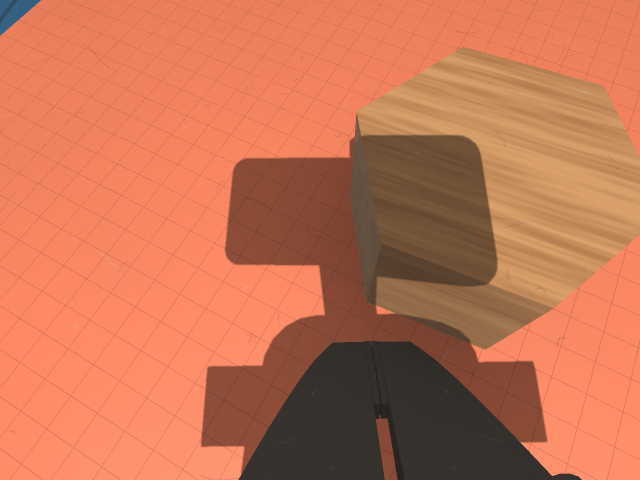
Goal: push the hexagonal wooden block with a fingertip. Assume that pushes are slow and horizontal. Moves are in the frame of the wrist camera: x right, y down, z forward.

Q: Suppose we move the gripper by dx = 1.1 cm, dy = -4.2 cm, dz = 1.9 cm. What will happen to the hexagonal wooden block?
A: It slides, and turns clockwise by about 25° (seen from above).

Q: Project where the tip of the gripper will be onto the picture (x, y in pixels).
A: [401, 184]

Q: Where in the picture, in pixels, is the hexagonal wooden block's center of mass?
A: [474, 203]

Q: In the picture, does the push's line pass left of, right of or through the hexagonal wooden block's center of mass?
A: Left of it

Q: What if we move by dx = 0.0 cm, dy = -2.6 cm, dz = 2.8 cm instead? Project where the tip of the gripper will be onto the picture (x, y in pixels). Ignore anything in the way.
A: [360, 240]

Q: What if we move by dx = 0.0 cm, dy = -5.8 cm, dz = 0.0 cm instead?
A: [370, 112]

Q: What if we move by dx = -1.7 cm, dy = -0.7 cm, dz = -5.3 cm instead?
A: [282, 397]

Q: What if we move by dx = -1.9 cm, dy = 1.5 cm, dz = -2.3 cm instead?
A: [288, 453]
